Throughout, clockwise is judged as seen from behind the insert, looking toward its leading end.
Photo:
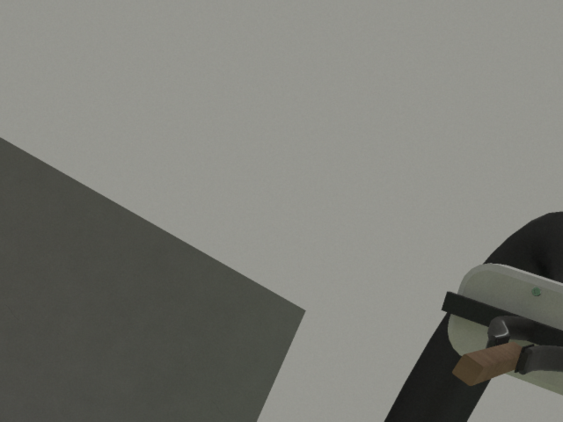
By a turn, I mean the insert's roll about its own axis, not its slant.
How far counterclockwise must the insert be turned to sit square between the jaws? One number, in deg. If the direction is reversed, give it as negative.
-15
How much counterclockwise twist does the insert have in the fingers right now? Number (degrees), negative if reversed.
+15
